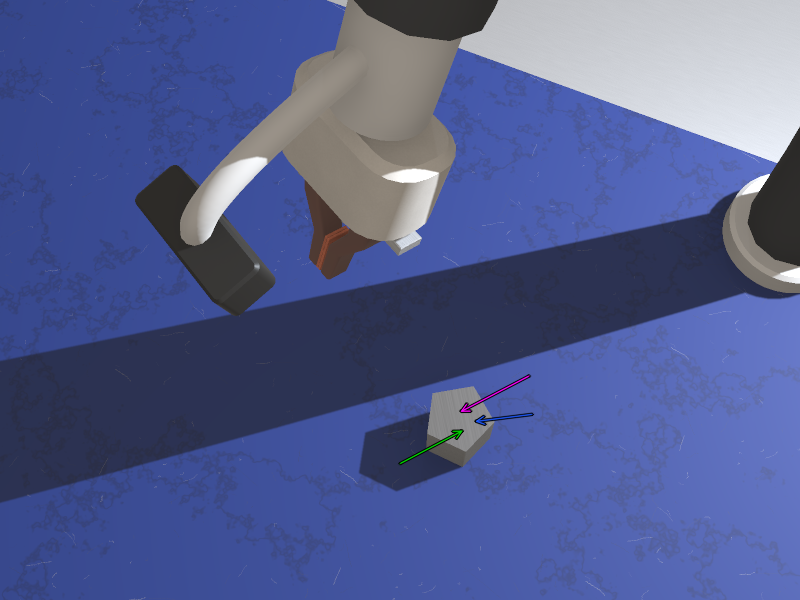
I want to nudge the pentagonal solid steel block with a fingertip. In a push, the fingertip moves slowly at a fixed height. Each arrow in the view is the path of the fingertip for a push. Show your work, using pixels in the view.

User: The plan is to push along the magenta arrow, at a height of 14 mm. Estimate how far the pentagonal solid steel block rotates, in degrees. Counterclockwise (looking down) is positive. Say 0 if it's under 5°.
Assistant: Center of mass: (457, 425)
Path: (529, 376) to (461, 411)
Looking along the push, its line passes 9 mm right of the center of mass.
Pushing on the right turns it counterclockwise.
Answer: 17
